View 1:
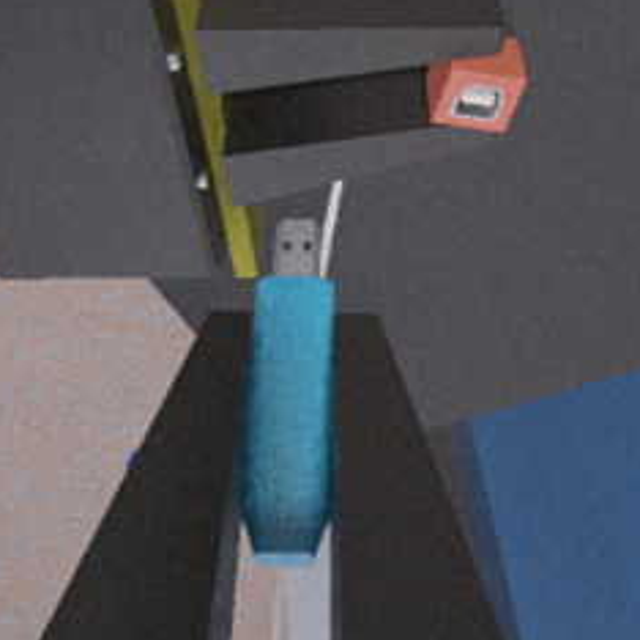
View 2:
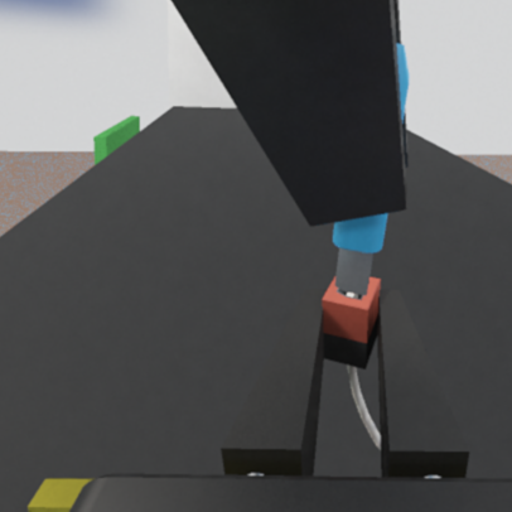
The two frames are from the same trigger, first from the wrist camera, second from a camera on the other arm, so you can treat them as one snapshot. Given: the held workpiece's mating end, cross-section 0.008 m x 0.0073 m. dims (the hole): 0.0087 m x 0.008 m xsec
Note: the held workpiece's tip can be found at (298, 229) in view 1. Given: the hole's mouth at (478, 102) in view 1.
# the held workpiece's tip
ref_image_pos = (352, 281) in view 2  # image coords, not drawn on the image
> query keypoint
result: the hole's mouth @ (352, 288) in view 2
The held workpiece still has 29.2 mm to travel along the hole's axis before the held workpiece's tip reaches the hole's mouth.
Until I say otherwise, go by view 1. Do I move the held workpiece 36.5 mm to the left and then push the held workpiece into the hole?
No. That move goes the wrong way. Tilt the held workpiece's back end 5 degrees nearer to the camera, pivoting on its tip. Roll it 10 degrees clockwise, as seen from its back end. Shift the held workpiece 36.5 mm to the right. Then slide it straight in.
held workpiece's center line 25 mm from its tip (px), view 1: (292, 364)
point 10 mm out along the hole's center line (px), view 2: (353, 261)
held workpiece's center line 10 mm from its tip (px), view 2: (358, 243)
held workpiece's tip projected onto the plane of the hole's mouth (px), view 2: (349, 383)
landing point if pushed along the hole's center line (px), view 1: (301, 114)
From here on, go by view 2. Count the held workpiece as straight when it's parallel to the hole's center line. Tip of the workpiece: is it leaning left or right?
Left.
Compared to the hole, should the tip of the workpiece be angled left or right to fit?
Right.
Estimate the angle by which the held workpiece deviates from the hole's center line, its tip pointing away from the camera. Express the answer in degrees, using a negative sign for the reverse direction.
1
